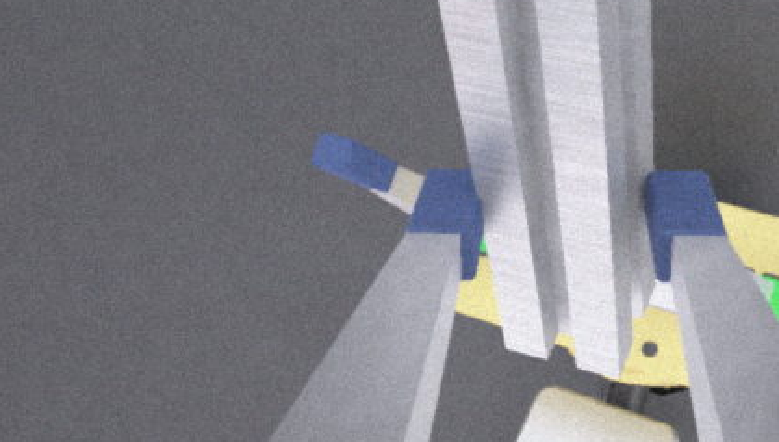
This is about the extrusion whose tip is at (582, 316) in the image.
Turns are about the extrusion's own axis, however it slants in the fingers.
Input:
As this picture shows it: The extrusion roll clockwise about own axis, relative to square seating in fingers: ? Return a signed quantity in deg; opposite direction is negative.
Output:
20

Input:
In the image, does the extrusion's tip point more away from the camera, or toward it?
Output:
Away
